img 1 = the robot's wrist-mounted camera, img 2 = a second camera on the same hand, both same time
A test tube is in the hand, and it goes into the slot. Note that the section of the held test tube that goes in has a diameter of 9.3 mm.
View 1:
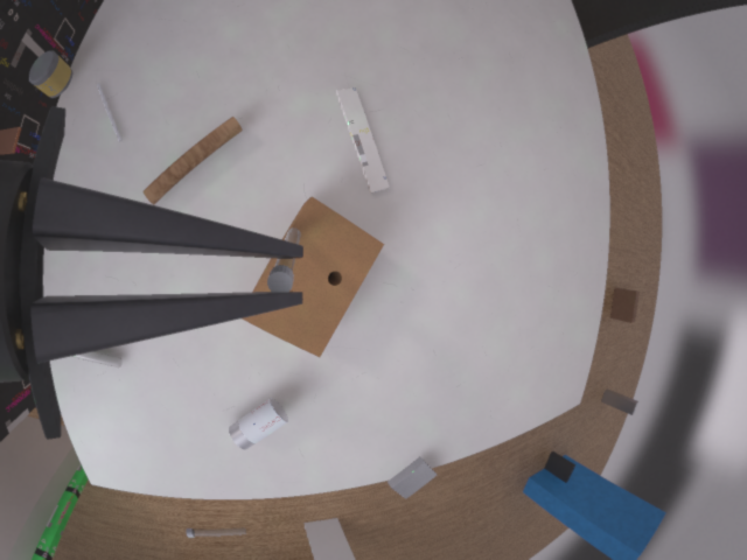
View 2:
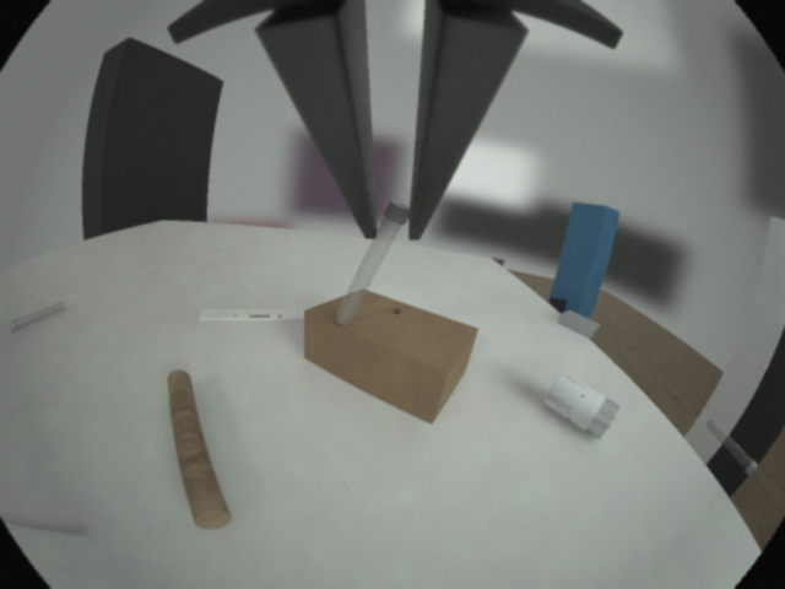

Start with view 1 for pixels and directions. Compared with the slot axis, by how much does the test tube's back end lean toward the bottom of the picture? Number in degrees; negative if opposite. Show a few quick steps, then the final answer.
Tip at (294, 234)
50 mm back along its center line: (285, 261)
If it were straight, that would be at (304, 231)
The difference has a component of 30.2 px toward the bottom of the picture
At about 1.94 px/mm, that's 30.2 / 1.94 = 15.6 mm
Its back end leans asin(15.6 / 50) = 18° that way, so its tip points toward the top of the picture
So: 18
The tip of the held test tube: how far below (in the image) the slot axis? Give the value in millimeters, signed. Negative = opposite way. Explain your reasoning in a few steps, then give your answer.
Tip at (294, 234), slot at (334, 278)
Gap along the axis ≈ 2.7 mm
Pushed straight in, it lands at (293, 234)
Its miss has a component of 45.6 px toward the top of the picture
Scale that way ≈ 1.43 px/mm
Offset = 45.6 / 1.43 = 31.9 mm
So: -31.9
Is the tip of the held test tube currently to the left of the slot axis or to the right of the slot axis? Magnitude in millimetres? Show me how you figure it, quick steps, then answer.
Tip at (294, 234), slot at (334, 278)
Gap along the axis ≈ 2.7 mm
Pushed straight in, it lands at (293, 234)
Its miss has a component of 40.7 px to the left
Scale that way ≈ 1.4 px/mm
Offset = 40.7 / 1.4 = 29.1 mm
So: Left, 29.1 mm
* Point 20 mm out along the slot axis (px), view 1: (342, 281)
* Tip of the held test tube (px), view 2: (342, 320)
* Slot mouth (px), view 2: (393, 311)
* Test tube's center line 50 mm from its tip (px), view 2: (378, 249)
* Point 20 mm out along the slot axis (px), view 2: (397, 284)
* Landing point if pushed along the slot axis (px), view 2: (342, 324)
